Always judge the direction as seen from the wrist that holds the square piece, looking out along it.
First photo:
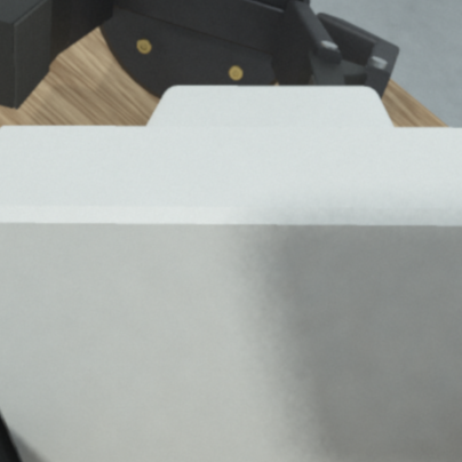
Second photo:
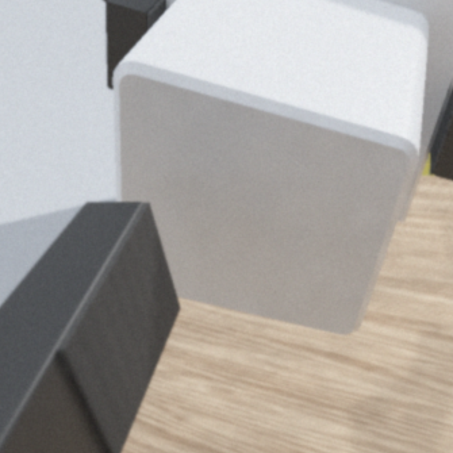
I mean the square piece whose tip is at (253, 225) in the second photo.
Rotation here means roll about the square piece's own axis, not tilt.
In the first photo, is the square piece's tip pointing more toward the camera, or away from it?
Away
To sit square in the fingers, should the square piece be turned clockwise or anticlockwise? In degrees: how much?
0.0°
